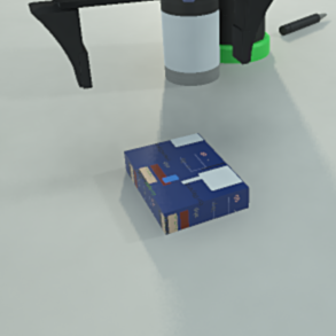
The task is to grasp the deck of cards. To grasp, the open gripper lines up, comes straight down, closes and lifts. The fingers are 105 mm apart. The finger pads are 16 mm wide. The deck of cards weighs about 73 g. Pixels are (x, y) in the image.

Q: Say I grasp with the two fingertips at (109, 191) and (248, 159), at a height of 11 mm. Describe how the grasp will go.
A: It's held firmly, and lifts cleanly.
